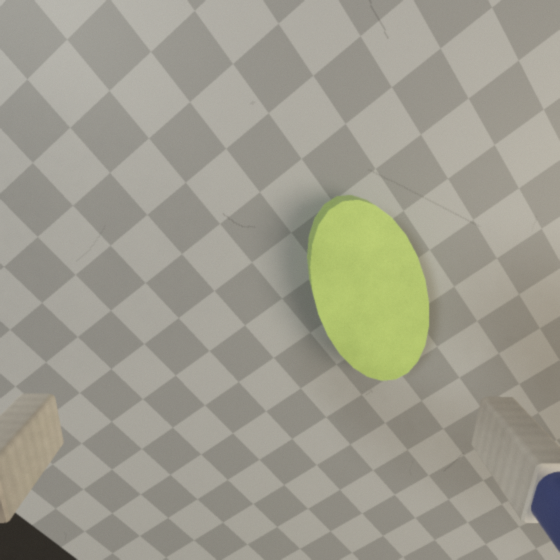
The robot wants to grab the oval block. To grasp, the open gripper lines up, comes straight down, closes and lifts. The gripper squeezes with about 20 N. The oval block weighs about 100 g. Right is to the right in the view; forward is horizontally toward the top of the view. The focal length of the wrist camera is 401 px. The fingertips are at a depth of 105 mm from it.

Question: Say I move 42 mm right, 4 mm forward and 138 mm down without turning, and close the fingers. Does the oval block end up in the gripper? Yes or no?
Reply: Yes
